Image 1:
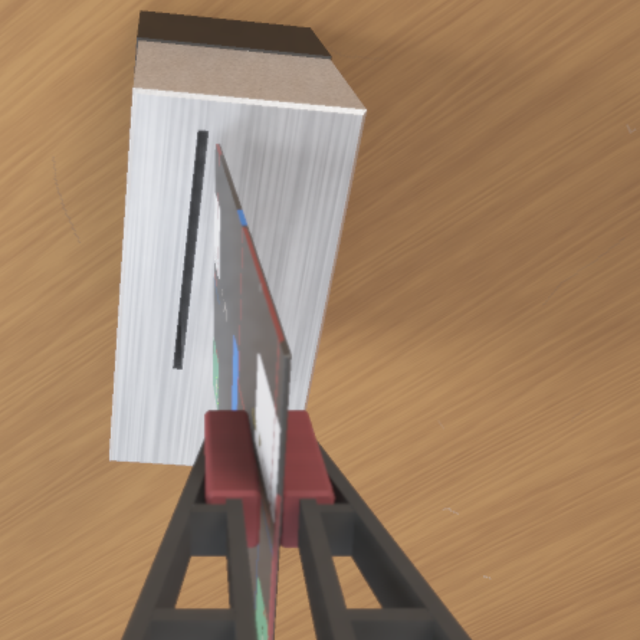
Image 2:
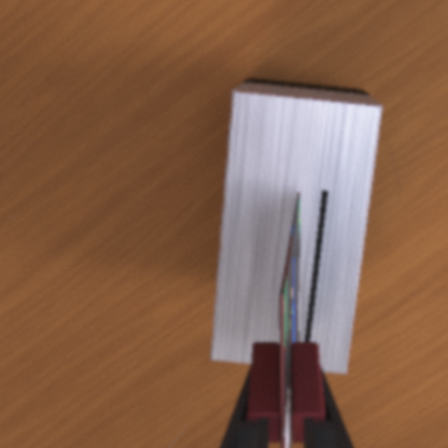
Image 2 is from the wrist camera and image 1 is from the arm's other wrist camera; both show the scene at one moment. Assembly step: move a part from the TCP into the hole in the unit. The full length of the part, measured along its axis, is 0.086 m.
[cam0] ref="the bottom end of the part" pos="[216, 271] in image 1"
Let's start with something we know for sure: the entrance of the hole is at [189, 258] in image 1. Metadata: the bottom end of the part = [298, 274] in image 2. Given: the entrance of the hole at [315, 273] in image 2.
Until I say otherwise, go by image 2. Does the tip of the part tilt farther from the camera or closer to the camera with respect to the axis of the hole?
closer
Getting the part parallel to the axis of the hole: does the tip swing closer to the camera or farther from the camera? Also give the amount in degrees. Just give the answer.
2 deg farther
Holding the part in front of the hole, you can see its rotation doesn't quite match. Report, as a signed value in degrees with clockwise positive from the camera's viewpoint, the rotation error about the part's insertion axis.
-6 degrees
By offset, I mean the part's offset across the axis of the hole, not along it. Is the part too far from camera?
No
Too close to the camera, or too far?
Too close.
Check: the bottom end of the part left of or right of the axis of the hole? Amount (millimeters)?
5.4 mm left
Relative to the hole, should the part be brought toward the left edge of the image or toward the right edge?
It should be brought toward the right edge.
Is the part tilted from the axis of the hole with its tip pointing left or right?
right
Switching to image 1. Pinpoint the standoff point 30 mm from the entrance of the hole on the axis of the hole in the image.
[193, 326]
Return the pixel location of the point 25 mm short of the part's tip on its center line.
[227, 325]
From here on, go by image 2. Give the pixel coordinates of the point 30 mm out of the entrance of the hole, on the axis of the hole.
[317, 306]
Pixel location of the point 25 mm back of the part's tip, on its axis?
[295, 304]
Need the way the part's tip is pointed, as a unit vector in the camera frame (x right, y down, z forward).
[0.06, -0.27, 0.96]
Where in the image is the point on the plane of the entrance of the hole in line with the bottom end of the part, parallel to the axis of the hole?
[298, 270]
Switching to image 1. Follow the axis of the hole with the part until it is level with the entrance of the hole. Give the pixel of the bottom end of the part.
[214, 262]
